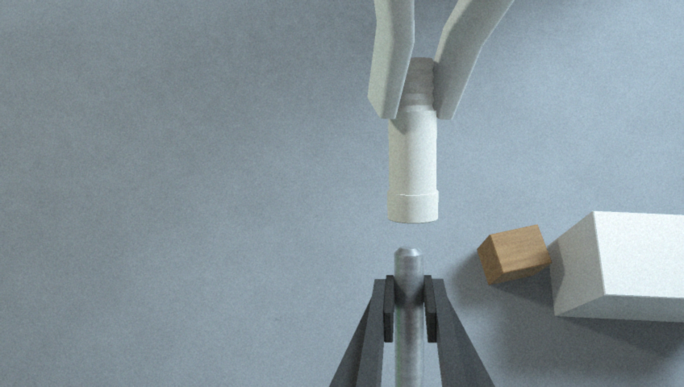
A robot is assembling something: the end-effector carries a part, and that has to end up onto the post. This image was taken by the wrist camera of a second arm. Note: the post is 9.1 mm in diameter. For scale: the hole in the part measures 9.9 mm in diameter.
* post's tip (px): [408, 247]
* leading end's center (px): [412, 218]
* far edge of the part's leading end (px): [412, 213]
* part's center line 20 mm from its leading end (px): [412, 151]
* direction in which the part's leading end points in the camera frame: [0.02, 0.99, 0.15]
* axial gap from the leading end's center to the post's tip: 9 mm
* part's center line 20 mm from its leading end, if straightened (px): [412, 151]
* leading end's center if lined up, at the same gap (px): [408, 216]
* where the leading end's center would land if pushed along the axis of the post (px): [412, 249]
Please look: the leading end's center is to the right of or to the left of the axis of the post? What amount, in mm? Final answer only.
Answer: 1 mm right
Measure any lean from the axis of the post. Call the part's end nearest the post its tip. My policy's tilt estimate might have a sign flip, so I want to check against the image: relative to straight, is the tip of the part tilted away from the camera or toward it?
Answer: The tip is tilted away from the camera.
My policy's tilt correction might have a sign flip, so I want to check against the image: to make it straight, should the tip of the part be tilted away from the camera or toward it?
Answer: The tip should be tilted toward the camera.
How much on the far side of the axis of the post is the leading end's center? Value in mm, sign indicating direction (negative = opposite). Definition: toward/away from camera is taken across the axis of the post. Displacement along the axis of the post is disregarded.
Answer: -4
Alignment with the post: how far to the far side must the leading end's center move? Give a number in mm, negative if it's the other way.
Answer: 4
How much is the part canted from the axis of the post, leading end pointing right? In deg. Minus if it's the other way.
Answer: 0
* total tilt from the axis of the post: 5°
